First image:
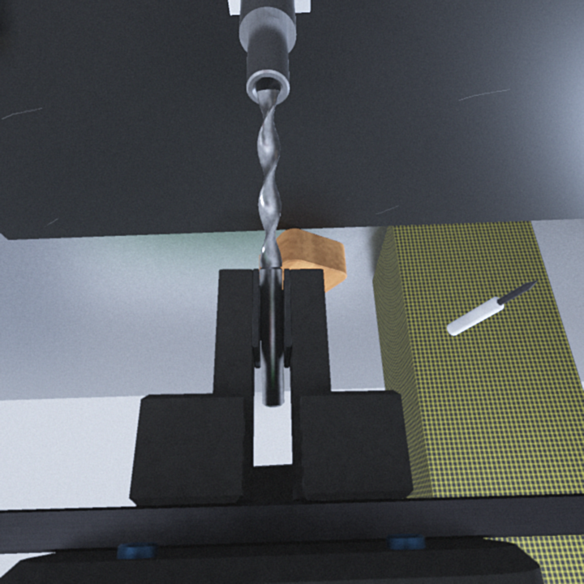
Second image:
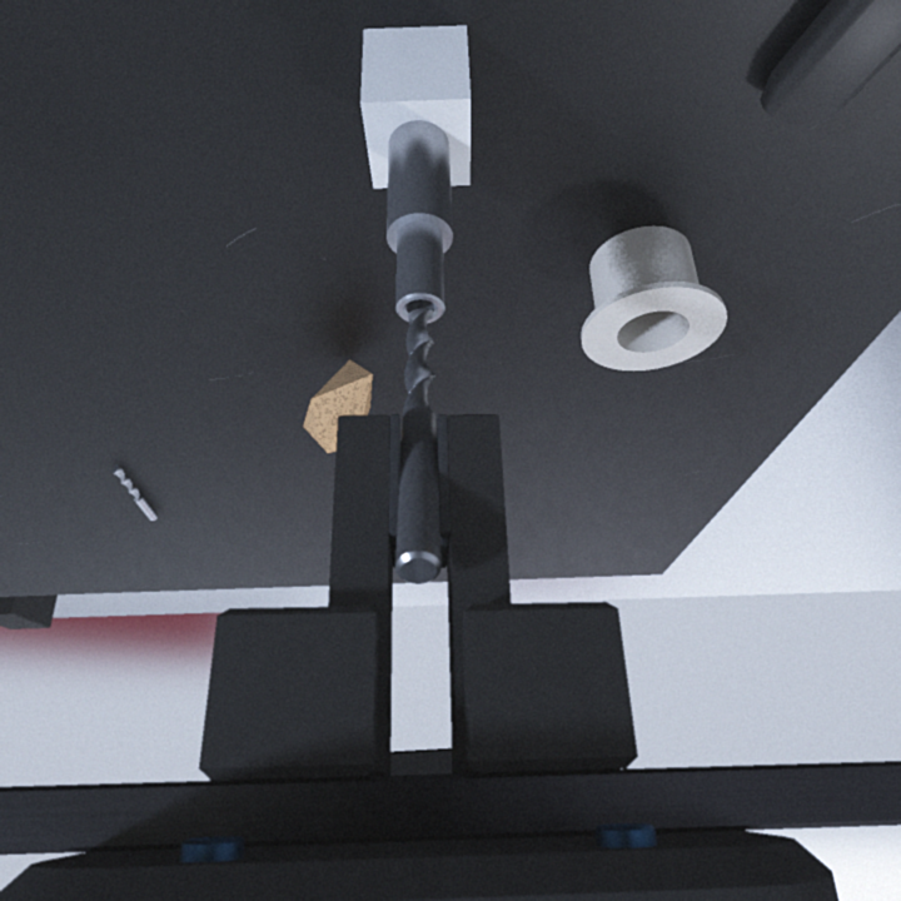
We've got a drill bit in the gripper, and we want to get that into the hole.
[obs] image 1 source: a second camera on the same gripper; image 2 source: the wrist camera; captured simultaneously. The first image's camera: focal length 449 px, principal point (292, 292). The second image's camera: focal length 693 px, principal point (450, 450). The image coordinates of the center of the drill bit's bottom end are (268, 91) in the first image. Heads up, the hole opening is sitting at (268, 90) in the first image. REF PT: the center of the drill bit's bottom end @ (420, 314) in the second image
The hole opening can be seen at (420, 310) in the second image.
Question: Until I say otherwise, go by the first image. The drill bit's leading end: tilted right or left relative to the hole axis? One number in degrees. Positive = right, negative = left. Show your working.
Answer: Leading end at (268, 91)
50 mm back along its center line: (271, 323)
If it were straight, that would be at (269, 304)
The difference has a component of 3.3 px right
At about 5.19 px/mm, that's 3.3 / 5.19 = 0.6 mm
Its rear end leans asin(0.6 / 50) = 1° that way, so its leading end points left
So: -1

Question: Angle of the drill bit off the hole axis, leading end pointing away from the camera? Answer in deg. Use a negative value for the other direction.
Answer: -29

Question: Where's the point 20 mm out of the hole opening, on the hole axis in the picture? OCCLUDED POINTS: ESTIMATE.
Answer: (268, 161)

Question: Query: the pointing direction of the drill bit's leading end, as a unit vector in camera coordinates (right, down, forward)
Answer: [-0.01, -1.00, -0.06]

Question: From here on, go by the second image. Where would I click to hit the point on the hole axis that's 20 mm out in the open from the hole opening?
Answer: (421, 402)

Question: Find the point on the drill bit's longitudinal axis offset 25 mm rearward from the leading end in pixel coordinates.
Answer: (419, 378)

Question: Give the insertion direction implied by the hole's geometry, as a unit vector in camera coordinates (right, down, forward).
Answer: [-0.03, -0.90, 0.44]

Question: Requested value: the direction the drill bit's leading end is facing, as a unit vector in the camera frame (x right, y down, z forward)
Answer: [-0.03, -0.57, 0.82]

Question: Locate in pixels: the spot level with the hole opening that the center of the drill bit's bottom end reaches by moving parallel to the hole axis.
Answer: (420, 311)

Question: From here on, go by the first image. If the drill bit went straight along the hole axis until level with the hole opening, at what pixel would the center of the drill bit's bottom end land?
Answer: (268, 89)

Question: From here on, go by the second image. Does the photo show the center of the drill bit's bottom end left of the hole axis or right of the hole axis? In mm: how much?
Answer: 0.0 mm

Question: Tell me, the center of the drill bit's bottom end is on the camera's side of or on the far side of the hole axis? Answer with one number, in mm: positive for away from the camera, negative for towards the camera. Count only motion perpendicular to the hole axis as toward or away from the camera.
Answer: 0.2
